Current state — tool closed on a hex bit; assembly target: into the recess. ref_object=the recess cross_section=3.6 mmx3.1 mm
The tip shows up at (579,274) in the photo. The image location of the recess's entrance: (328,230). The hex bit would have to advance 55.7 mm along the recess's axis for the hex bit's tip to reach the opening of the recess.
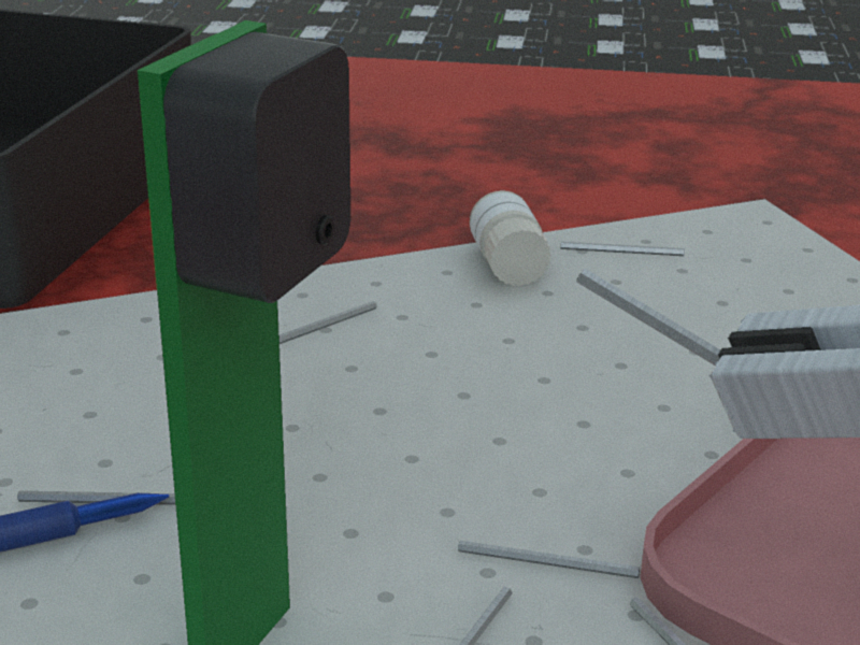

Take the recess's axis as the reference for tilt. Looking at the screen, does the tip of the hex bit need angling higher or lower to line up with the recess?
Lower
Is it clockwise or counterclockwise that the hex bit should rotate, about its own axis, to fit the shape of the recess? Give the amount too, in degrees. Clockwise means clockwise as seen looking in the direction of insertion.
Can't tell exactly from this view: somewhere between 32° clockwise and 2° clockwise. A closer look or another angle would help.
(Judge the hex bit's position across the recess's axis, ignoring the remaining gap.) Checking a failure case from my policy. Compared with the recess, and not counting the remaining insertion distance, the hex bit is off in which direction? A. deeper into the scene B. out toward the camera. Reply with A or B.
B
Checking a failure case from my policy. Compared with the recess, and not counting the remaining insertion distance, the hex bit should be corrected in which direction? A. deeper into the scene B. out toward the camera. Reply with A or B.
A
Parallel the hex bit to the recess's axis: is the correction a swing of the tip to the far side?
Yes
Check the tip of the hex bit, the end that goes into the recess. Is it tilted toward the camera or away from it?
Toward the camera
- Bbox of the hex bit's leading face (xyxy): [575, 267, 583, 281]
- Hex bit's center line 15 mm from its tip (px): (647,315)
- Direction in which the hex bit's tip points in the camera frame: [-0.84, -0.52, 0.17]
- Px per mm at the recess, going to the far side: 2.1
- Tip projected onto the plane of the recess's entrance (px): (323,221)
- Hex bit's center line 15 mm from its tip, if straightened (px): (655,290)
